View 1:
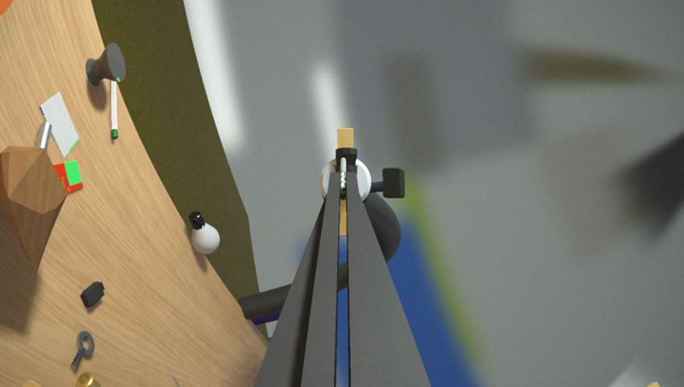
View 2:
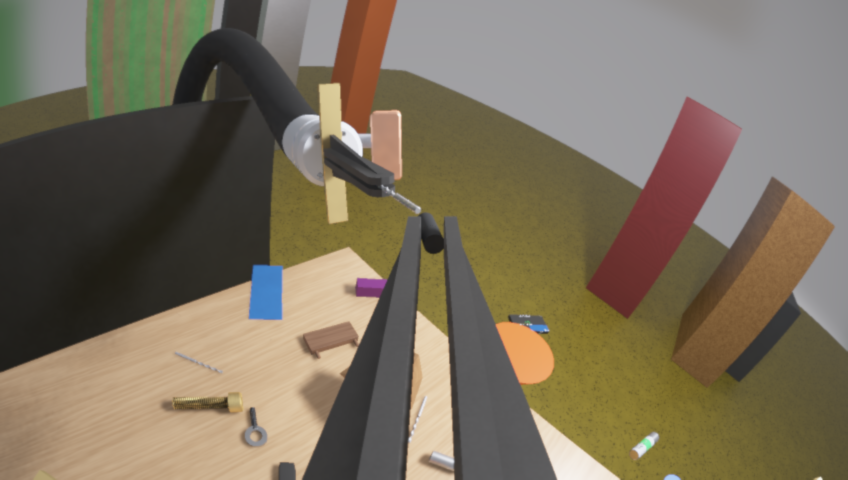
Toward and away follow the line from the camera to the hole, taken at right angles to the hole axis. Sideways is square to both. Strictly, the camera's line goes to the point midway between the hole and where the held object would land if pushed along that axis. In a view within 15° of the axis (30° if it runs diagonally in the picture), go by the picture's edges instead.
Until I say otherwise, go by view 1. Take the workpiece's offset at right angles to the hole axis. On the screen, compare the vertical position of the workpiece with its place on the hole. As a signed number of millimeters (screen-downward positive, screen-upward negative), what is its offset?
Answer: +1 mm
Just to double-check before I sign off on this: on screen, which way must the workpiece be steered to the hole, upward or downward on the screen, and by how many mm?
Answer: Upward, 1 mm
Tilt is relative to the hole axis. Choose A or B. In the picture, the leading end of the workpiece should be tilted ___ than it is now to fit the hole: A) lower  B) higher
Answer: A
